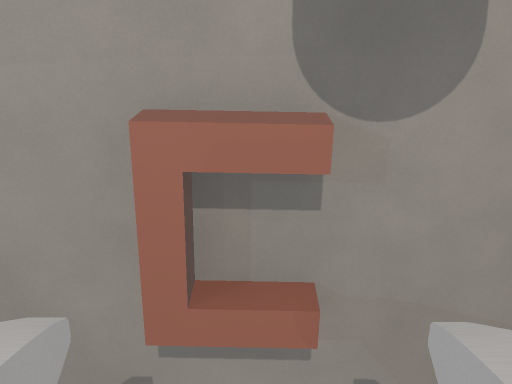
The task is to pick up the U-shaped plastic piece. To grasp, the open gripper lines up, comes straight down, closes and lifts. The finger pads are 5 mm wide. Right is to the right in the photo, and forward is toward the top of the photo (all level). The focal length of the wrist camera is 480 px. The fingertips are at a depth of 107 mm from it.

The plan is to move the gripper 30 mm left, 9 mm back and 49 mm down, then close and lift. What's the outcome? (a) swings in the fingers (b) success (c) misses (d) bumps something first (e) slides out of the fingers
c
